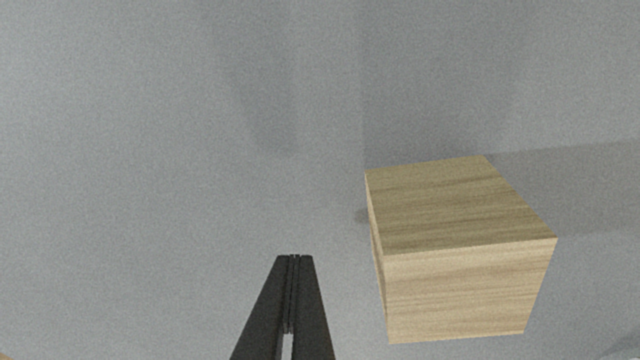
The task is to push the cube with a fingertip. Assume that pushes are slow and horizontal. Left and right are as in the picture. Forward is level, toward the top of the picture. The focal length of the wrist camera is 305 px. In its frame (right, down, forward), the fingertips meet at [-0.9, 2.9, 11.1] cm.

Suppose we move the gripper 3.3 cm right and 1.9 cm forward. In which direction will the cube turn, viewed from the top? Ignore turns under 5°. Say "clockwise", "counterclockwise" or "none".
clockwise

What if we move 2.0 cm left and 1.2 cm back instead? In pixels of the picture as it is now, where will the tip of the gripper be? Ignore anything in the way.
[244, 280]
